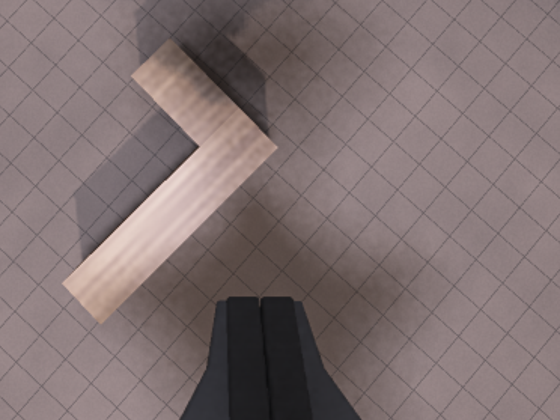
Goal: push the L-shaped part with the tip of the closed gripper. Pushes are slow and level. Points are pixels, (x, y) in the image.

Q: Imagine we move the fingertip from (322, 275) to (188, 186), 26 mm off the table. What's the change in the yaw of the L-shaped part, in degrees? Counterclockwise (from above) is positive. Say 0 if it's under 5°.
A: 0
